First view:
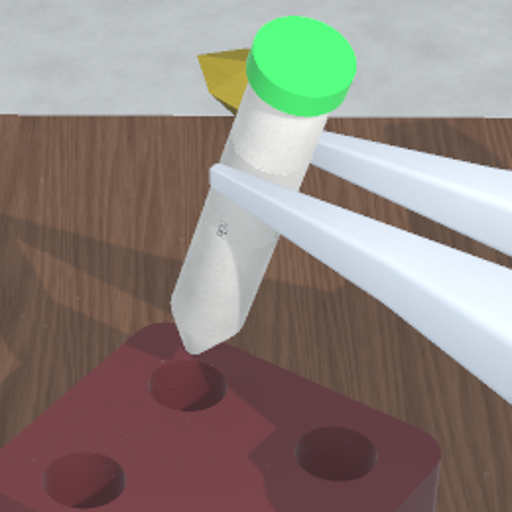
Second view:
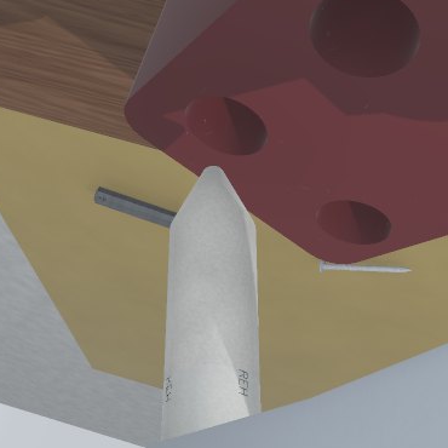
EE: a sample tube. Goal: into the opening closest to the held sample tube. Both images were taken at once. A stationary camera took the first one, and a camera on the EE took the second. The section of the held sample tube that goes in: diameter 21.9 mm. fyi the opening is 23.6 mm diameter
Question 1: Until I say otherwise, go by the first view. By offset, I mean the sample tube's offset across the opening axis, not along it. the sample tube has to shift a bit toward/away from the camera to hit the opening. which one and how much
away, 1.2 mm
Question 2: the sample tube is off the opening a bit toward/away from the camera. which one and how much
toward, 1.2 mm
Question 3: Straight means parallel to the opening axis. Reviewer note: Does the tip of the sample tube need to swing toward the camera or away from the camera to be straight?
The tip needs to swing 17° toward the camera.
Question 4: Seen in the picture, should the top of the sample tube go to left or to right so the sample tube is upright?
left
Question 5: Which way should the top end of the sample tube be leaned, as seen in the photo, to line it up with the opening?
Left
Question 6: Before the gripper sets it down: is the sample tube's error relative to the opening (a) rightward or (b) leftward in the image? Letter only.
a
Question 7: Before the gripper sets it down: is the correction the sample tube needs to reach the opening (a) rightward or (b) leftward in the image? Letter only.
b
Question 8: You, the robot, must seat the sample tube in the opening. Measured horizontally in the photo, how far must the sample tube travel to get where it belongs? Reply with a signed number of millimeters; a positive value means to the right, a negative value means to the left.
-1.5 mm
